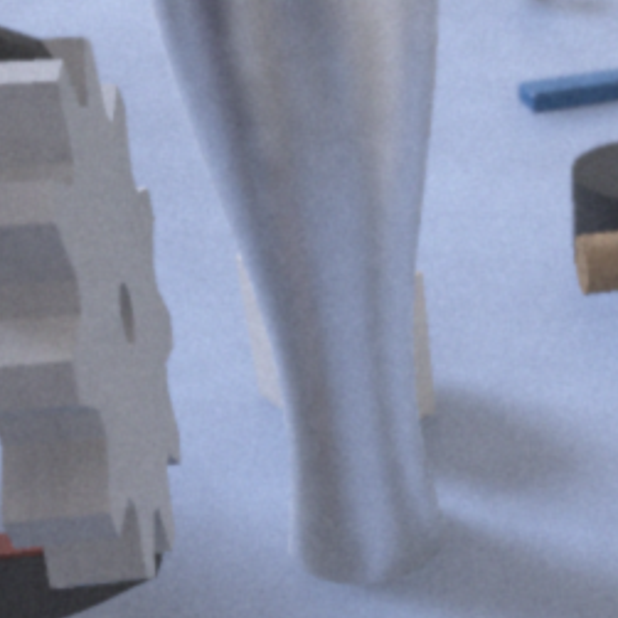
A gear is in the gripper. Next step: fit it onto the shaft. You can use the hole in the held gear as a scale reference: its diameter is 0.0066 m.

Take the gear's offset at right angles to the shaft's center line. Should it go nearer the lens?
Yes
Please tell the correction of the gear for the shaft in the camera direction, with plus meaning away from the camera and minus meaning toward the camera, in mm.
-2.7 mm
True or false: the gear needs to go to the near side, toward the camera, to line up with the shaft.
True
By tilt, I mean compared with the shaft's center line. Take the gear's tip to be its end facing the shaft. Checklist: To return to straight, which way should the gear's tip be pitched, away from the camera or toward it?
The tip should be pitched 4° away from the camera.
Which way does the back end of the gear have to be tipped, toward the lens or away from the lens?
Toward the lens
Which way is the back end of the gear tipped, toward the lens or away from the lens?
Away from the lens
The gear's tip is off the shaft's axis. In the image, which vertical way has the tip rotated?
Down
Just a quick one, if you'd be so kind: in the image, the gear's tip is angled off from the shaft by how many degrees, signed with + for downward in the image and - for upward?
+2°
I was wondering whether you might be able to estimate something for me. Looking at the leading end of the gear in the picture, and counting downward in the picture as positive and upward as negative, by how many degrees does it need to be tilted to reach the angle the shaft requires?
-2°
